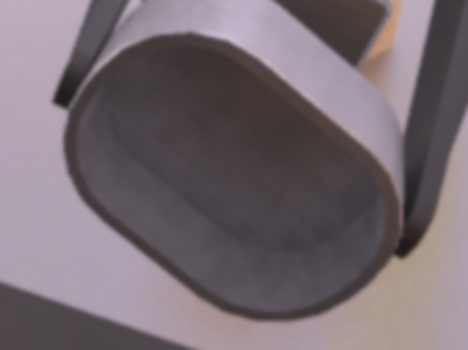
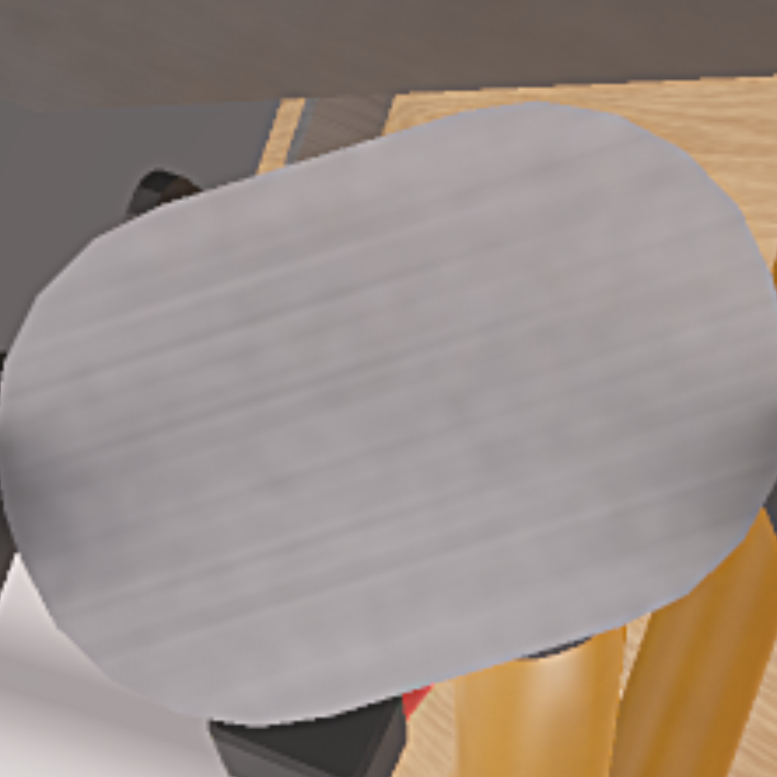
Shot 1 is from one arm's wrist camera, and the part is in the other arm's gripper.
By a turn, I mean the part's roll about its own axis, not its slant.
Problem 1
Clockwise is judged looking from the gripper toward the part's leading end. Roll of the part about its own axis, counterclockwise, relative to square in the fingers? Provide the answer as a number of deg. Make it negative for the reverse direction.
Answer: 16
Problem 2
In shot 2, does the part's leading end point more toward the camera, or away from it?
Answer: away
